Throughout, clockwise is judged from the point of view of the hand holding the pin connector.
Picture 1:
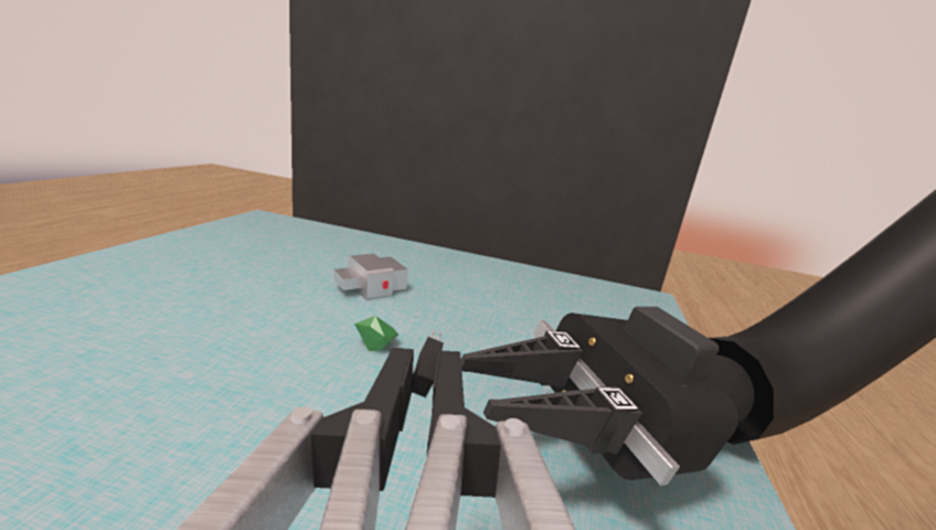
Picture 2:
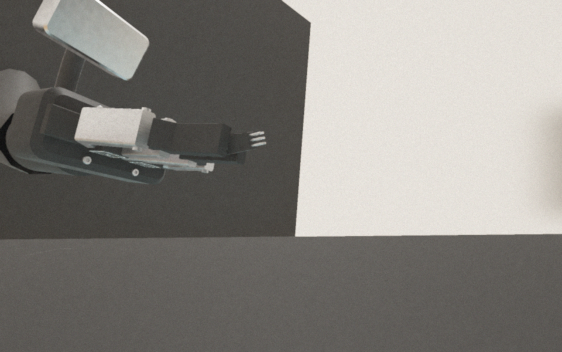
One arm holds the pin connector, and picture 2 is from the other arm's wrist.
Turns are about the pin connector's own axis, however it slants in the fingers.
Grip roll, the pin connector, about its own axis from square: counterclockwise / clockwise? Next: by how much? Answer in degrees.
20.6° clockwise
